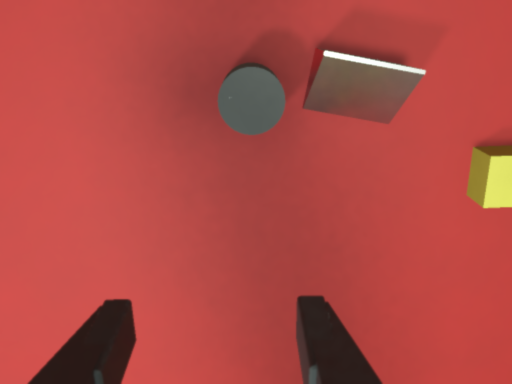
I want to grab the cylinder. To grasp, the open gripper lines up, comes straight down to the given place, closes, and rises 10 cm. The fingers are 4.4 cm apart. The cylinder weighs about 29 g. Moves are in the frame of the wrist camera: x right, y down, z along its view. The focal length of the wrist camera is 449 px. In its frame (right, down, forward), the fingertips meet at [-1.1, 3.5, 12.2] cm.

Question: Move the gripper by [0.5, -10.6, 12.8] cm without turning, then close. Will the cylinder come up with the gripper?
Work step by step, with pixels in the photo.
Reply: Open fingertips: [204, 64] and [283, 63]
Their height above the table: 1.8 cm
Way in: clear.
The fingers overlap it by 1.2 cm from their tips.
They meet a corner or a slope.
That's too steep for friction to hold.
Answer: No.
